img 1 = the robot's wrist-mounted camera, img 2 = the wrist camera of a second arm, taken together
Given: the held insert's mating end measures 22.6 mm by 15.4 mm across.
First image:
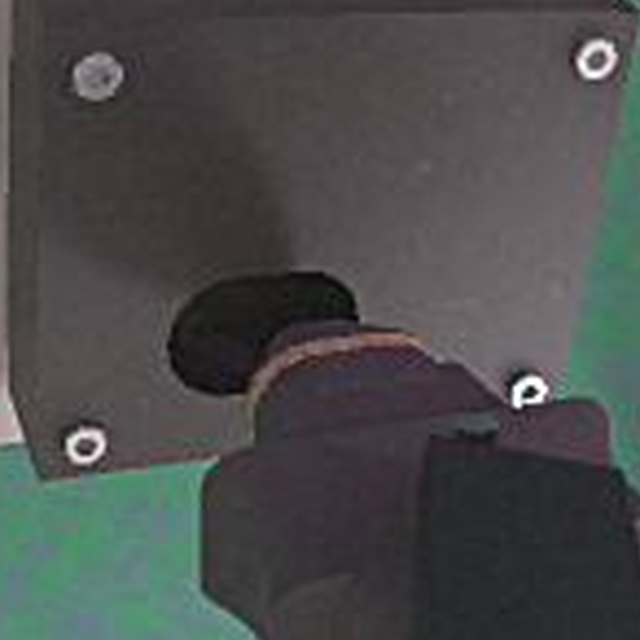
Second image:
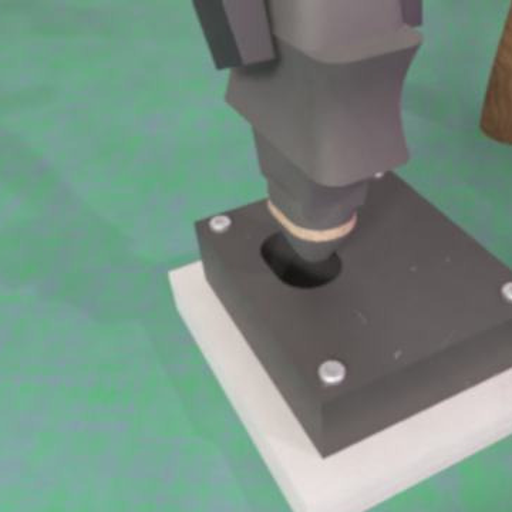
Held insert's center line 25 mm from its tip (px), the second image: (310, 151)
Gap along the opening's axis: 5 mm
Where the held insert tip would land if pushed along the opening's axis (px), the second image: (311, 265)
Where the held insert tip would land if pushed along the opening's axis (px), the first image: (298, 325)
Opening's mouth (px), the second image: (300, 257)
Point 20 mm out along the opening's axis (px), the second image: (296, 186)
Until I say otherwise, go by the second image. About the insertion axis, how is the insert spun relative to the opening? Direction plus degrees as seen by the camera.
CCW 2.2°
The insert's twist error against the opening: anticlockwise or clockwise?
The twist error is anticlockwise.
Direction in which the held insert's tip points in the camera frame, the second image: [0.01, 0.69, 0.72]
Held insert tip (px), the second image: (311, 248)
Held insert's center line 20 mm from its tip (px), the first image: (371, 443)
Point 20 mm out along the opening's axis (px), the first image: (318, 430)
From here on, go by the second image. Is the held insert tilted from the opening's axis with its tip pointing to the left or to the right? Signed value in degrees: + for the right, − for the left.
-1.3
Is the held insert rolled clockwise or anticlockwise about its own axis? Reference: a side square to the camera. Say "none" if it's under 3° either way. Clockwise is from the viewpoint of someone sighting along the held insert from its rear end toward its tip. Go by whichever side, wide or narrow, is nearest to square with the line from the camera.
Anticlockwise
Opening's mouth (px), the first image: (264, 334)
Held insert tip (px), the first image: (312, 348)
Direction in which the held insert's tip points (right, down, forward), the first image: [-0.40, -0.62, 0.67]
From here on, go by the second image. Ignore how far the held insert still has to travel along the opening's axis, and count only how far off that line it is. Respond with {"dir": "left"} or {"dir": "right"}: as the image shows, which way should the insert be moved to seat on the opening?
{"dir": "left"}
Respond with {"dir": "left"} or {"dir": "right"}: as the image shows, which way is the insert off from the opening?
{"dir": "right"}
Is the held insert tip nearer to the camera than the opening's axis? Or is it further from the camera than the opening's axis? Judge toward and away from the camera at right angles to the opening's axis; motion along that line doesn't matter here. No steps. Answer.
Nearer
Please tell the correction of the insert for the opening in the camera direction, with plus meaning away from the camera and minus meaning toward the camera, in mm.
+3 mm
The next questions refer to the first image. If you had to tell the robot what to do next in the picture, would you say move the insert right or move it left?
I'd say move it left.
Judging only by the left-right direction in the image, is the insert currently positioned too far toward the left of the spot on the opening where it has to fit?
No
